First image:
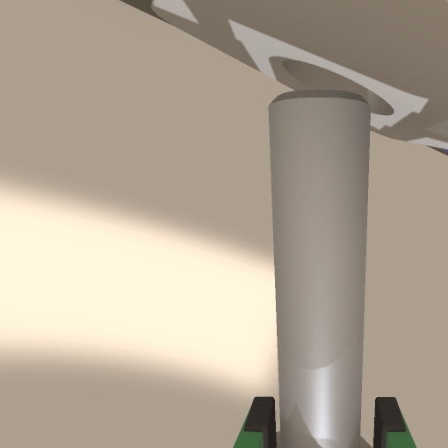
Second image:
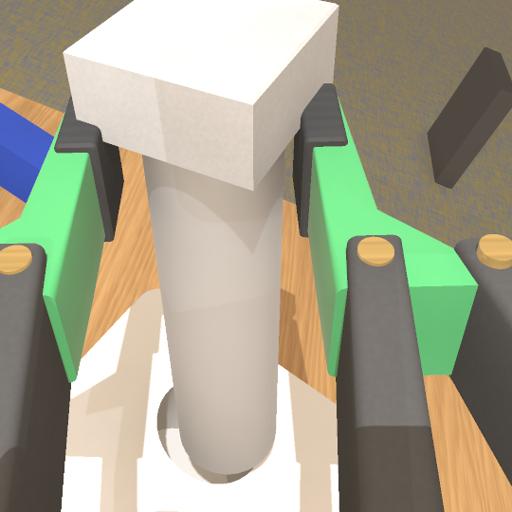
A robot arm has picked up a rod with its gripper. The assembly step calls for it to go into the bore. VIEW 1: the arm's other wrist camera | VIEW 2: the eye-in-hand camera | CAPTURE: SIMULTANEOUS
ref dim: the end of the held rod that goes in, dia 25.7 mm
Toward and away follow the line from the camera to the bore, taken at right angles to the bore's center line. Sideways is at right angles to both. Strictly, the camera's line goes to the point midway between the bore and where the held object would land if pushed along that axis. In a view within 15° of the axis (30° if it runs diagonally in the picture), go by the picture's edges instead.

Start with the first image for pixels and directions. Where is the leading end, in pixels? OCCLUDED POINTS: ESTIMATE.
(319, 99)

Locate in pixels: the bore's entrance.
(338, 89)

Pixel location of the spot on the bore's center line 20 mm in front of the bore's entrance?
(310, 166)

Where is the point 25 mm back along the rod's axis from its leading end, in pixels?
(320, 201)

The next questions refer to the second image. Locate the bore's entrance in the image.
(210, 427)

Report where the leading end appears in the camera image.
(228, 430)

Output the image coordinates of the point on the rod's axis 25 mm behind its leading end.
(225, 376)

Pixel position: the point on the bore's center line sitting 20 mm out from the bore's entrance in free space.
(236, 387)

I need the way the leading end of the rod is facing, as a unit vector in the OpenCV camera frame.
[0.03, 0.79, 0.62]

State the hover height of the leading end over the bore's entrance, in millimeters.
4.1

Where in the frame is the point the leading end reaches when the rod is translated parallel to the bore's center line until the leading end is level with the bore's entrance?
(222, 438)

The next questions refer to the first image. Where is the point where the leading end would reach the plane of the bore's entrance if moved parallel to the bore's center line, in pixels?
(325, 81)

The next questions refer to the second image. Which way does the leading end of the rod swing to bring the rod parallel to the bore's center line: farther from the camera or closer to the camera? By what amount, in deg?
12° closer

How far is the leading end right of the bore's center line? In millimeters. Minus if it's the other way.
4.3

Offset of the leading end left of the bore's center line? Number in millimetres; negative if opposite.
-4.3

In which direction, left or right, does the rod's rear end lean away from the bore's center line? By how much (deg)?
18° left
